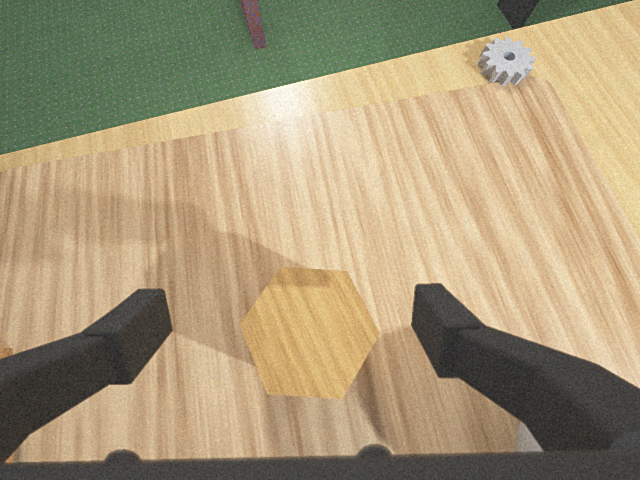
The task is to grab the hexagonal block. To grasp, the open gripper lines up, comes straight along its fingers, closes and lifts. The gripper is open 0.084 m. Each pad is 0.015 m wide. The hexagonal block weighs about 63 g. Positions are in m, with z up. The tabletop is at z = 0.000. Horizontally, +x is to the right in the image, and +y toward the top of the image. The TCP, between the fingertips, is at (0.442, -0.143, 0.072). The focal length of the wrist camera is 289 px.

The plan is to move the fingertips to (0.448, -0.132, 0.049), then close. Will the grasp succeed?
No

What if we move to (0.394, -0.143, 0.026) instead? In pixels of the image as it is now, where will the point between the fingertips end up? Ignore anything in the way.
(204, 314)

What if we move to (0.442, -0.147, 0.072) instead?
(290, 319)

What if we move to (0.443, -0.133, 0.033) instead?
(302, 291)

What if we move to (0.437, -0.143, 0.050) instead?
(284, 310)

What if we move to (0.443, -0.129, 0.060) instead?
(298, 273)

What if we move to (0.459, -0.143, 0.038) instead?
(335, 311)

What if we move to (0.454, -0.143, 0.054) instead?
(325, 310)

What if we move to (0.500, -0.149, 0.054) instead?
(440, 324)
